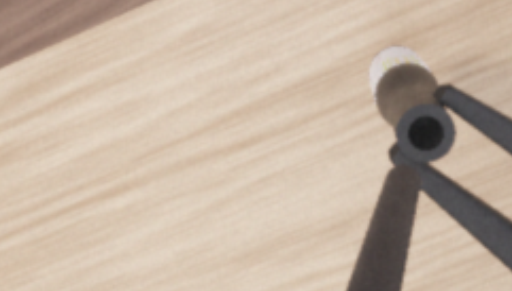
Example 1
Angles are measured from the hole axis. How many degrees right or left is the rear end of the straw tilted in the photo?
8.7° left.
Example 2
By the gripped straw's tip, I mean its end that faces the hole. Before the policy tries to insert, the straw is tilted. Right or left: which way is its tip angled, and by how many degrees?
Right, 8.7 degrees
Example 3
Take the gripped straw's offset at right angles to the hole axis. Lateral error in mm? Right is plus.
-8.5 mm
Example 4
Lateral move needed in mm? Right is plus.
8.5 mm
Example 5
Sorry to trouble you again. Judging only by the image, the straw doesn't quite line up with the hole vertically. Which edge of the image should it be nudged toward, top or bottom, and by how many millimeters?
Top, 5.0 mm
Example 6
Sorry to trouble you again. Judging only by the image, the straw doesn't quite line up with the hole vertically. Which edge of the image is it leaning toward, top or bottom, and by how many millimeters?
Bottom, 5.0 mm
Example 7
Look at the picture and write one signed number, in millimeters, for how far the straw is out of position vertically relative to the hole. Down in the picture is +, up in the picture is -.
+5.0 mm
